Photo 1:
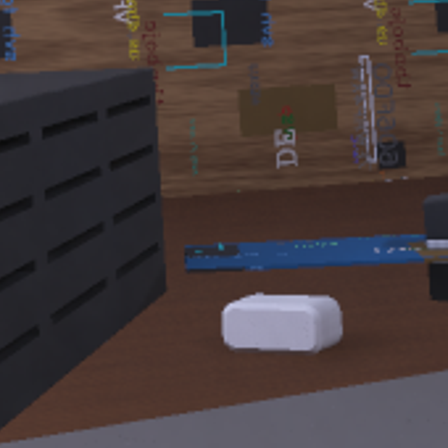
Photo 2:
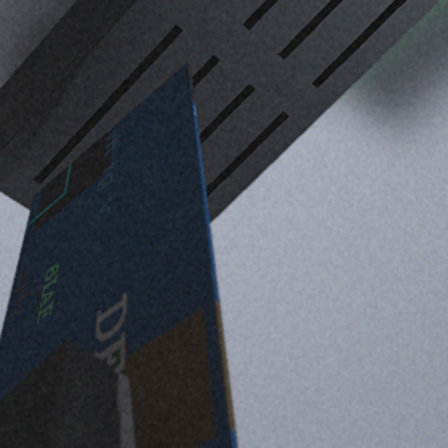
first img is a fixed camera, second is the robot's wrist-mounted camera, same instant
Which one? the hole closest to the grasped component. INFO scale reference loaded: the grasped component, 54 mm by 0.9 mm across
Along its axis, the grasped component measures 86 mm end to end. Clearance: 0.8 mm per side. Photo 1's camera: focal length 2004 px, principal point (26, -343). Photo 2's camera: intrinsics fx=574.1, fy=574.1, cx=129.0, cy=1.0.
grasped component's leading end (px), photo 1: (184, 258)
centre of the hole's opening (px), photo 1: (138, 260)
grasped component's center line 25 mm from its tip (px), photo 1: (284, 254)
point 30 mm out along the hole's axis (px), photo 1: (256, 258)
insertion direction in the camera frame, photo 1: [-0.97, 0.09, 0.24]
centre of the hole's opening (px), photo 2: (105, 107)
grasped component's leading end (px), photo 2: (106, 134)
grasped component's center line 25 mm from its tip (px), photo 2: (98, 218)
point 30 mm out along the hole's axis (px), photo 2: (113, 180)
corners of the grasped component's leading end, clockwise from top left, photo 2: (36, 192), (183, 65), (185, 67), (39, 194)
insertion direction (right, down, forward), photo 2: [-0.09, -0.31, 0.95]
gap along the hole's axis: 11.8 mm
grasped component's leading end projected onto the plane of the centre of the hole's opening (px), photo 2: (104, 109)
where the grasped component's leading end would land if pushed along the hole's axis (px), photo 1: (138, 259)
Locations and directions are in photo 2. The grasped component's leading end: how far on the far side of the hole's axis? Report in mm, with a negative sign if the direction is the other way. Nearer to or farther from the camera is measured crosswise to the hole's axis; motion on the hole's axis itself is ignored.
0.5
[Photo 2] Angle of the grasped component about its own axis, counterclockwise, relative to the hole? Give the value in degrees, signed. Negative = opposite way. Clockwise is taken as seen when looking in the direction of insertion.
-1.0
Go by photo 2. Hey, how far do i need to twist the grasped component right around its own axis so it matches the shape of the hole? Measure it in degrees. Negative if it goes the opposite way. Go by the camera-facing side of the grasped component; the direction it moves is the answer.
-1.0
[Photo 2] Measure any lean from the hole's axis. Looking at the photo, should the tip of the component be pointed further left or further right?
It should be pointed further left.
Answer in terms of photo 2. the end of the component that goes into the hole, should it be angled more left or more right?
left
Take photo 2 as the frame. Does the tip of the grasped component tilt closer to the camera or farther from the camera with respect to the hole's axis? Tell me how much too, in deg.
7.7° closer
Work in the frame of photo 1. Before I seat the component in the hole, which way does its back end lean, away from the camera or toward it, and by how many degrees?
Away from the camera, by 10.4 degrees.
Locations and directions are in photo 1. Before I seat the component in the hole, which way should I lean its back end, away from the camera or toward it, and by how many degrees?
Toward the camera, by 10.4 degrees.
